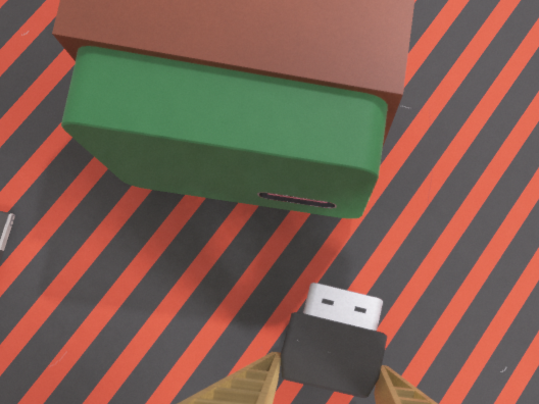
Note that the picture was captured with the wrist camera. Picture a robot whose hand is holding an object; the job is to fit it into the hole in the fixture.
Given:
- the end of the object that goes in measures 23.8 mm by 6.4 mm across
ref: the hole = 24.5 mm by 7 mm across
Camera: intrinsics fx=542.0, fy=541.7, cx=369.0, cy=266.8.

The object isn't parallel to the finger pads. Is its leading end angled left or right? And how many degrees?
right, 6°

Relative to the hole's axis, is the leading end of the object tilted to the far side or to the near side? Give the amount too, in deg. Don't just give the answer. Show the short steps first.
If it were straight, the object would be seen about 84° from end-on
It's seen about 75° from end-on
Its rear end leans 84 - 75 = 9° to the near side, so its leading end points to the far side
Answer: far side, 9°

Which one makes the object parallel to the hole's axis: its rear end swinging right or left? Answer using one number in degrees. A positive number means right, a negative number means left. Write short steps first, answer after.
Leading end at [346, 292]
30 mm back along its center line: [324, 385]
If it were straight, that would be at [334, 387]
The difference has a component of 10.1 px left
At about 3.25 px/mm, that's 10.1 / 3.25 = 3.1 mm
Its rear end leans asin(3.1 / 30) = 6° that way, so its leading end points right
Answer: 6

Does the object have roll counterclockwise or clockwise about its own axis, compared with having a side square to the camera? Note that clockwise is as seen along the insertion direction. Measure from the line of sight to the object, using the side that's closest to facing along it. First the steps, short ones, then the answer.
Across its leading end, its midline runs from [310, 283] to [382, 301]
Square to the camera, that would run from [310, 284] to [382, 301]
So it's rolled about 2° clockwise
Answer: clockwise
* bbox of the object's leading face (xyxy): [310, 282, 382, 302]
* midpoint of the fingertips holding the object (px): [328, 373]
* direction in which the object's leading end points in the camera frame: [0.21, -0.93, 0.31]
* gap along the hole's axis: 27.4 mm
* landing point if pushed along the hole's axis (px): [357, 210]
